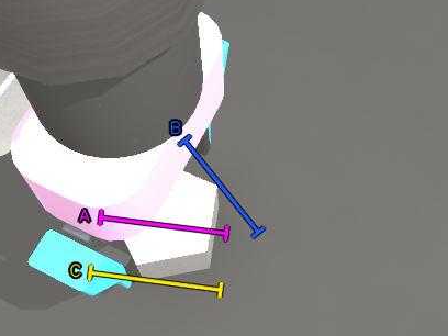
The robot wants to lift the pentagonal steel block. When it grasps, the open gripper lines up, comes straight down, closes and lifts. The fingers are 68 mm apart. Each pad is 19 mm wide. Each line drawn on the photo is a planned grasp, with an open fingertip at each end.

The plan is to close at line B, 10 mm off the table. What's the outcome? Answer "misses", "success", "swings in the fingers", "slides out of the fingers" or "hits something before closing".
slides out of the fingers
